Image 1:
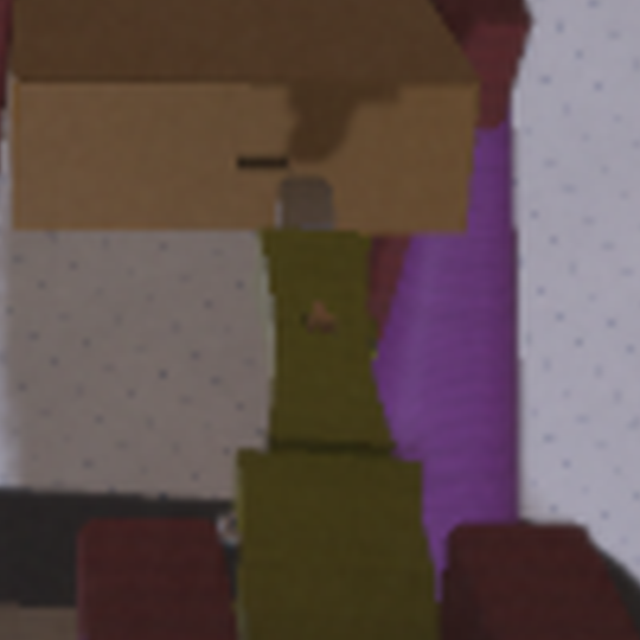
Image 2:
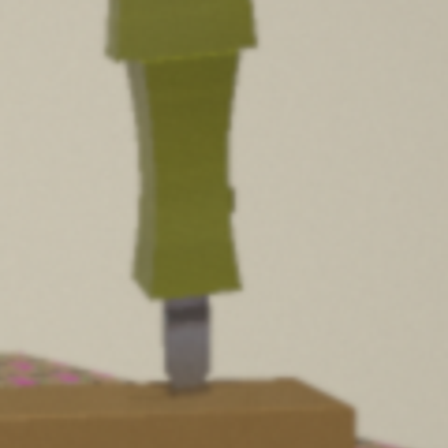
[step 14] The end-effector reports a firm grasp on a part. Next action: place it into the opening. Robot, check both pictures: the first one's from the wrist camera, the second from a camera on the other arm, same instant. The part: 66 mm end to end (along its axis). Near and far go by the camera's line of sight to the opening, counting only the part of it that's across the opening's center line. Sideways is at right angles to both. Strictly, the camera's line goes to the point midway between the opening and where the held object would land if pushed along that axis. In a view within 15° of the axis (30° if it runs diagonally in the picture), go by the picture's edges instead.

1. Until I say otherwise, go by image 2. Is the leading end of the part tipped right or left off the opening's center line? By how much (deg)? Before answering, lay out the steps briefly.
Leading end at (187, 384)
30 mm back along its center line: (179, 20)
If it were straight, that would be at (186, 19)
The difference has a component of 8.1 px left
At about 13.16 px/mm, that's 8.1 / 13.16 = 0.6 mm
Its rear end leans asin(0.6 / 30) = 1° that way, so its leading end points right
Final answer: right, 1 deg
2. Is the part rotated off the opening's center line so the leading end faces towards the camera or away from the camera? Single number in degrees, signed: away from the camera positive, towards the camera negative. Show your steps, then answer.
If it were straight, the part would be seen about 79° from end-on
It's seen about 64° from end-on
Its rear end leans 79 - 64 = 15° towards the camera, so its leading end points away from the camera
Final answer: 15
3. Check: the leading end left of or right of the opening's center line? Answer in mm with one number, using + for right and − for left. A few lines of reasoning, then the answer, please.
Leading end at (187, 384), opening at (152, 396)
Gap along the axis ≈ 1.0 mm
Pushed straight in, it lands at (187, 397)
Its miss has a component of 34.9 px right
Scale that way ≈ 12.32 px/mm
Offset = 34.9 / 12.32 = 2.8 mm
Final answer: 2.8
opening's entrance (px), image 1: (263, 163)
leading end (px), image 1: (304, 178)
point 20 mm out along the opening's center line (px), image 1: (308, 301)
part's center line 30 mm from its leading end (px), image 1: (328, 506)
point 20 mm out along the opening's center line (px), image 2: (151, 156)
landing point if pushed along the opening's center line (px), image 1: (302, 172)
